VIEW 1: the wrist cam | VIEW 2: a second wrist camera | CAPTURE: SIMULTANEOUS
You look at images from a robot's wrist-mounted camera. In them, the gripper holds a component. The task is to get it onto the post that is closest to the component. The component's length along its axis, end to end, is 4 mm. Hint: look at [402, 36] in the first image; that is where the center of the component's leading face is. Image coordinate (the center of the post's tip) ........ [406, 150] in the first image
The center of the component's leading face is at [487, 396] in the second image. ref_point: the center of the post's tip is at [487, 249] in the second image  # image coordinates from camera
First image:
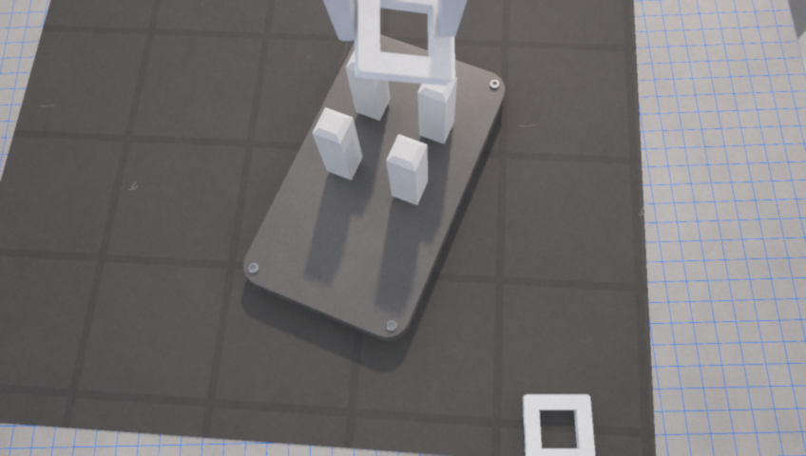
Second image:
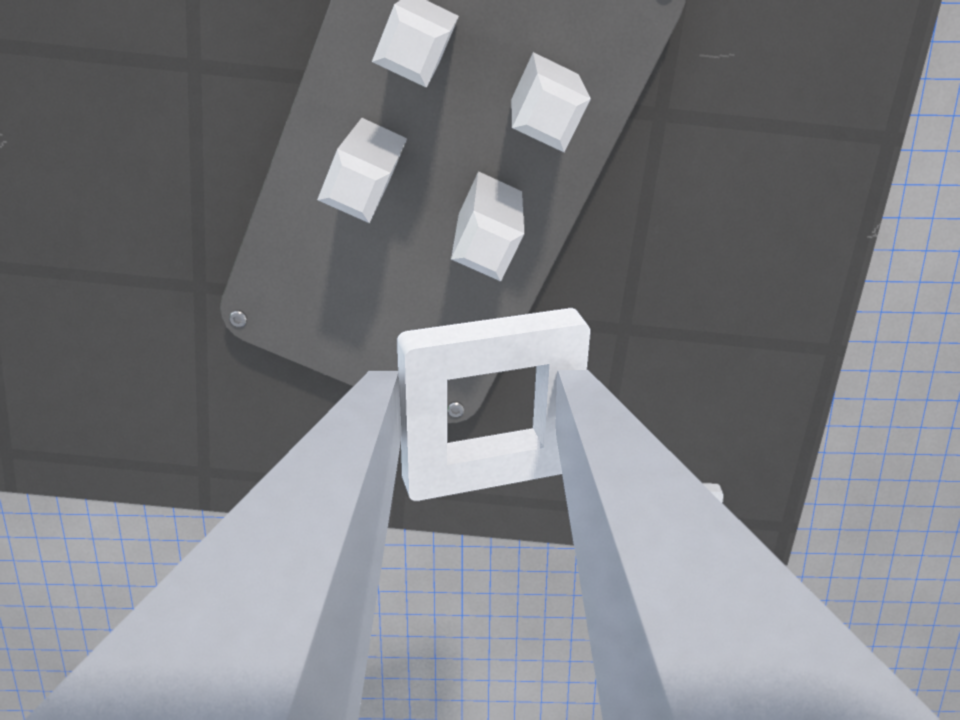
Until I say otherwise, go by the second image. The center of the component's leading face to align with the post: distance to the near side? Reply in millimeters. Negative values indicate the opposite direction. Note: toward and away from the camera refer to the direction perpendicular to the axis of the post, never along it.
-0.3
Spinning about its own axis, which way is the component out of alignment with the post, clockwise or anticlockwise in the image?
It's out anticlockwise.
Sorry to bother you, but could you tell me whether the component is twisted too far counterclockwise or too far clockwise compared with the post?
Counterclockwise
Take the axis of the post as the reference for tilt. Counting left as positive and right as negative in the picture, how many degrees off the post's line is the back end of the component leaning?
-19°
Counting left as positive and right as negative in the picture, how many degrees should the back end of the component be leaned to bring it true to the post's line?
19°
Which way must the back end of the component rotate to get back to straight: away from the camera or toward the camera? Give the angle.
Toward the camera, 9°
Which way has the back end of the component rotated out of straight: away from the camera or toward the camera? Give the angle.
Away from the camera, 9°
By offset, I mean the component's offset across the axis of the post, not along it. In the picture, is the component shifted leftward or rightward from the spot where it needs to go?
It's shifted rightward.
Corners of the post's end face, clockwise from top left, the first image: [401, 138], [419, 145], [411, 162], [393, 155]
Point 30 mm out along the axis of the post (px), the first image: [402, 108]
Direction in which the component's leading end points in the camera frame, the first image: [-0.28, 0.15, 0.95]
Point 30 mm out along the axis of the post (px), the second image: [483, 303]
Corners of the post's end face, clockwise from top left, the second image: [478, 226], [510, 241], [495, 271], [464, 257]
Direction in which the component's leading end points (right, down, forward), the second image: [-0.29, -0.53, 0.80]
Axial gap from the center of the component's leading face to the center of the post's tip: 66.0 mm
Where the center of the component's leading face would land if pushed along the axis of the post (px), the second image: [493, 248]
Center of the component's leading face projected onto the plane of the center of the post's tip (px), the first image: [410, 149]
